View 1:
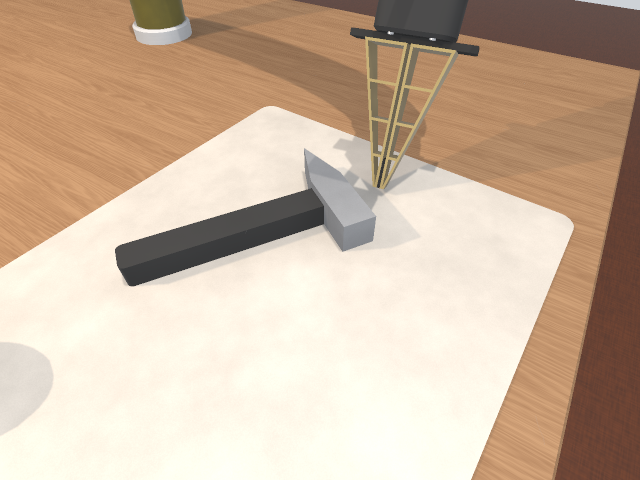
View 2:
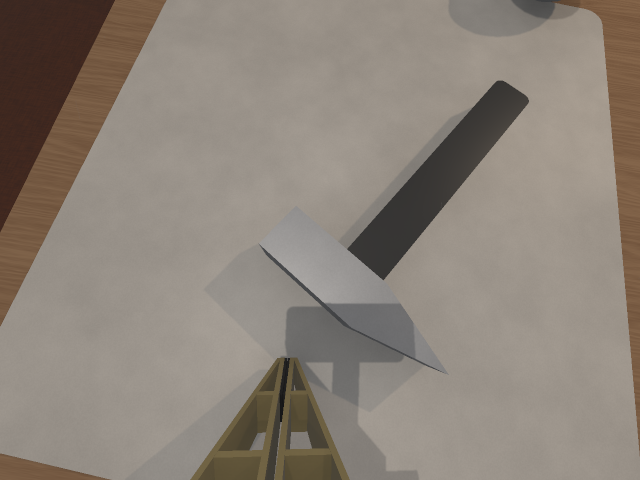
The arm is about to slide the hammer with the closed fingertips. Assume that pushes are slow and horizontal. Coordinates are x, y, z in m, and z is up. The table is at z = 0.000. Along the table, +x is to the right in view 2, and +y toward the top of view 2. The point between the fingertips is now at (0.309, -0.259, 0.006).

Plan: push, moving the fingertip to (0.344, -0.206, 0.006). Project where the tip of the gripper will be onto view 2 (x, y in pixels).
(349, 274)

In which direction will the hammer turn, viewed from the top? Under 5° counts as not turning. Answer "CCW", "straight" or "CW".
straight
